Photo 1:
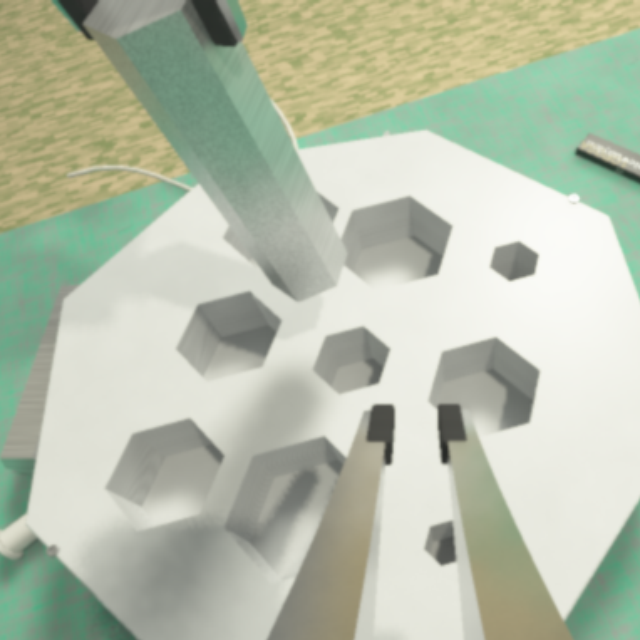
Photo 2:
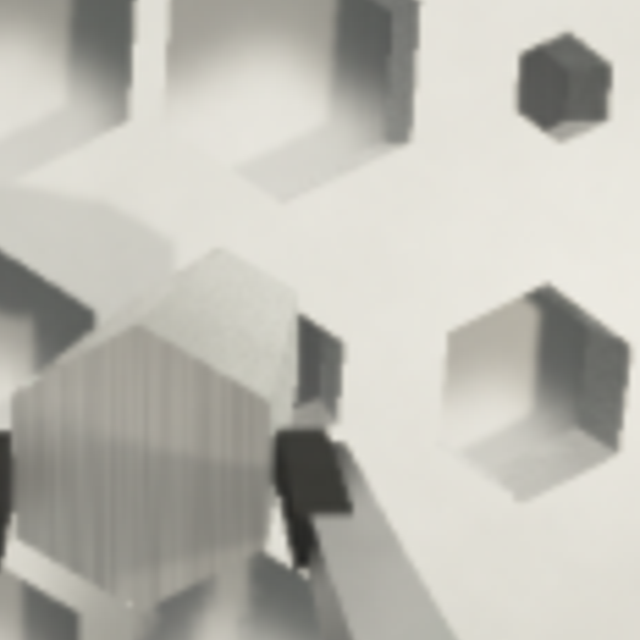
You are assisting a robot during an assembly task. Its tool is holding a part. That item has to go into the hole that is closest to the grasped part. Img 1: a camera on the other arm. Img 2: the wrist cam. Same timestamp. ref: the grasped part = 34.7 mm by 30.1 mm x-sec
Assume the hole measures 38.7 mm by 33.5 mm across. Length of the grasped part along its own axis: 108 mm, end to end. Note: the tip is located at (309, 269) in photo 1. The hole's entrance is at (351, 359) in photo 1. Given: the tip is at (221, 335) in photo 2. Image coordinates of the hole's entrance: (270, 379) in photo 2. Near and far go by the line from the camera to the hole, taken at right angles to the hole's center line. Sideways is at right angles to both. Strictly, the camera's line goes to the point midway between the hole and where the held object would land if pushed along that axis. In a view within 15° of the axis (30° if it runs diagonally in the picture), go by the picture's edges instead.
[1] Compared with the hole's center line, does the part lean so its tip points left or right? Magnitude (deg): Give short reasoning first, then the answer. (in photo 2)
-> Tip at (221, 335)
50 mm back along its center line: (193, 381)
If it were straight, that would be at (243, 381)
The difference has a component of 50.4 px left
At about 6.31 px/mm, that's 50.4 / 6.31 = 8.0 mm
Its back end leans asin(8.0 / 50) = 9° that way, so its tip points right
Answer: 9° right
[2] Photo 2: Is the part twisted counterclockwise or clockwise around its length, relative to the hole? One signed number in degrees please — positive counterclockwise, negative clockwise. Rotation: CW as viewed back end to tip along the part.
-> +4
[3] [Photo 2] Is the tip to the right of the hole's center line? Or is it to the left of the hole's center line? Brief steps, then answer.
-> Tip at (221, 335), hole at (270, 379)
Gap along the axis ≈ 43.6 mm
Pushed straight in, it lands at (207, 306)
Its miss has a component of 63.7 px left
Scale that way ≈ 4.35 px/mm
Offset = 63.7 / 4.35 = 14.6 mm
Answer: left
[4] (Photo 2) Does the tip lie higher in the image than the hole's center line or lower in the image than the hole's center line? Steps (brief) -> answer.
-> Tip at (221, 335), hole at (270, 379)
Gap along the axis ≈ 43.6 mm
Pushed straight in, it lands at (207, 306)
Its miss has a component of 72.8 px toward the top of the picture
Scale that way ≈ 4.31 px/mm
Offset = 72.8 / 4.31 = 16.9 mm
Answer: higher
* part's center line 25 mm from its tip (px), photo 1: (284, 226)
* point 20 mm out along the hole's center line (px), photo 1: (343, 336)
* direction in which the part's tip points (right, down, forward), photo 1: [0.22, 0.44, 0.87]
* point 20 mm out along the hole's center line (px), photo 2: (280, 396)
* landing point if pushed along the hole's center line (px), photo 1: (331, 325)
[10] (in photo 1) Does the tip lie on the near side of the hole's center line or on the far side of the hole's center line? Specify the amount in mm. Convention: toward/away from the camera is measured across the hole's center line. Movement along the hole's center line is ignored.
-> 22.1 mm to the far side
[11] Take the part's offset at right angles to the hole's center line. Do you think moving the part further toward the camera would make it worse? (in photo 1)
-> No
